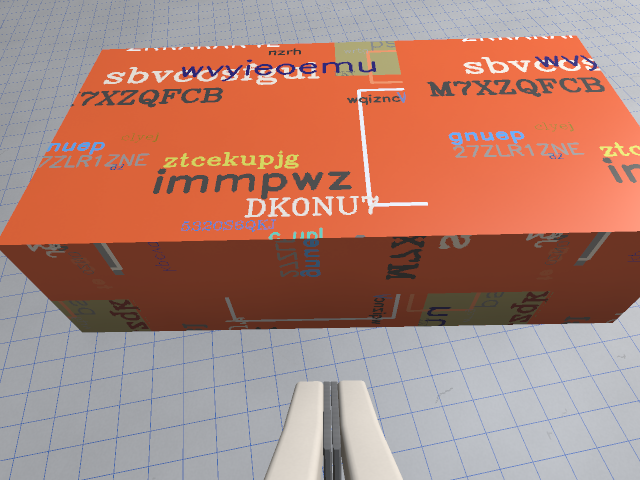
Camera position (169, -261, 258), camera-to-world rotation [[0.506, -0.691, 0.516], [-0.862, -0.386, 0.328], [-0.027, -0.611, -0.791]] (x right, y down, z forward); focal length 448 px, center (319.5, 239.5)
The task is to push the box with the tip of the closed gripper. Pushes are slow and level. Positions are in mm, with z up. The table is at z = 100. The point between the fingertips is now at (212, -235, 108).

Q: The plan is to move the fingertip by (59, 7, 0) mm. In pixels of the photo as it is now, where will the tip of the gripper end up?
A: (387, 261)

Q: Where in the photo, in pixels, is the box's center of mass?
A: (340, 177)

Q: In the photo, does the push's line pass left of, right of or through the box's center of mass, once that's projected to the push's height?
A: Right of it

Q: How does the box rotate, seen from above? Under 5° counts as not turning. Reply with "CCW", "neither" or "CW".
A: CCW

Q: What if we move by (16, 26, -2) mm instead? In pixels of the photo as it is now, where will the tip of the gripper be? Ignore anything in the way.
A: (291, 324)

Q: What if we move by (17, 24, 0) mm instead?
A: (296, 324)
